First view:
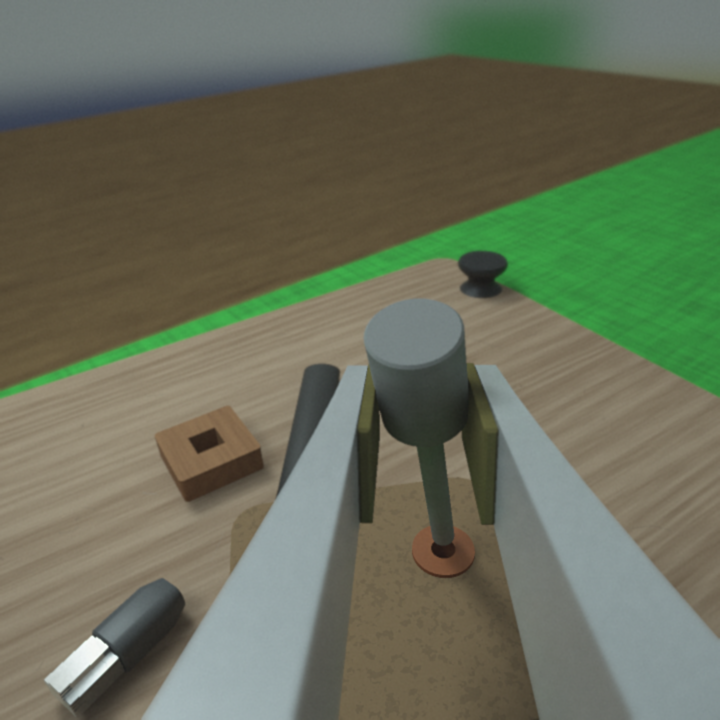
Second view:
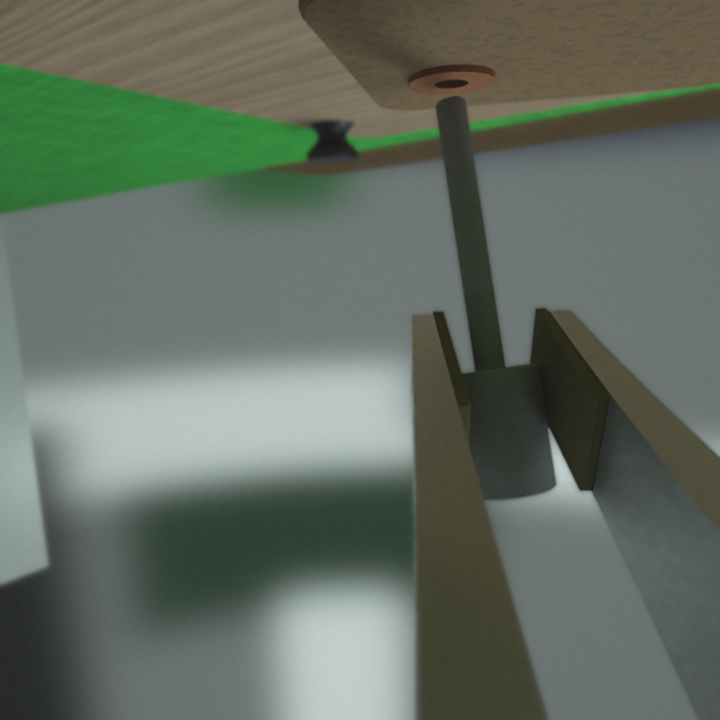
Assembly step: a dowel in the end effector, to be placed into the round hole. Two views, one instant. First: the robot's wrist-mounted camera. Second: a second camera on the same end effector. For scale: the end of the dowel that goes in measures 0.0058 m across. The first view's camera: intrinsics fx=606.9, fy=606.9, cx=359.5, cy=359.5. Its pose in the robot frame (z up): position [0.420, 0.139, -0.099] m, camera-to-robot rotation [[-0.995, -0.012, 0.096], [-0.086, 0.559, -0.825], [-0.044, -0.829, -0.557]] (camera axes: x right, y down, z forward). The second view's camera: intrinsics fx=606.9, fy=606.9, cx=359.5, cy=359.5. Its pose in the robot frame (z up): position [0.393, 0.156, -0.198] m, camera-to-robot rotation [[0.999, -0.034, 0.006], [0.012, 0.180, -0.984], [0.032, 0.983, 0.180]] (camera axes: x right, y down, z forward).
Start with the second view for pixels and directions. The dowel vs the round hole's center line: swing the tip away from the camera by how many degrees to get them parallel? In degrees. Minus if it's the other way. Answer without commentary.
-12
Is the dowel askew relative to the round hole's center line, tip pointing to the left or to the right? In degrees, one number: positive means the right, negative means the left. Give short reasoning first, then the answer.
Tip at [450, 102]
50 mm back along its center line: [489, 362]
If it were straight, that would be at [451, 360]
The difference has a component of 36.2 px to the right
At about 5.18 px/mm, that's 36.2 / 5.18 = 7.0 mm
Its tail end leans asin(7.0 / 50) = 8° that way, so its tip points to the left
Answer: -8
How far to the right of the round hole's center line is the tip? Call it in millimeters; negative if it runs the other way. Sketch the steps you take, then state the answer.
Tip at [450, 102], round hole at [451, 84]
Gap along the axis ≈ 2.9 mm
Pushed straight in, it lands at [450, 86]
Its miss has a component of 1.2 px to the left
Scale that way ≈ 5.39 px/mm
Offset = 1.2 / 5.39 = 0.2 mm
Answer: -0.2
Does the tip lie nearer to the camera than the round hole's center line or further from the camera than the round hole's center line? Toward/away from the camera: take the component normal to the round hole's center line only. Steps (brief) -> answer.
The second view: tip at [450, 102], round hole at [451, 84]
The first view: tip at [443, 535], round hole at [443, 548]
Let g be the gap along the axis, d the offset away from the second view's camera, and s the offset to the right in the second view
s ≈ -0.2 mm
In the second view it looks 3.2 mm out along the axis: 0.97 g + 0.24 d = 3.2
In the first view it looks 3.1 mm out along the axis: 0.63 g + 0.76 d - 0.17 s = 3.1
Solving: g = 2.9 mm, d = 1.6 mm
Answer: Further
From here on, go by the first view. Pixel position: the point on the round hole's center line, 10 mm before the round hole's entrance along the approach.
[444, 522]
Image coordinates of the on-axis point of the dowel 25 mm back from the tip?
[435, 483]
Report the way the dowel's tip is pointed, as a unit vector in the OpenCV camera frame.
[0.17, 0.68, 0.71]
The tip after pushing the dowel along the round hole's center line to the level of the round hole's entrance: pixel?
[442, 543]
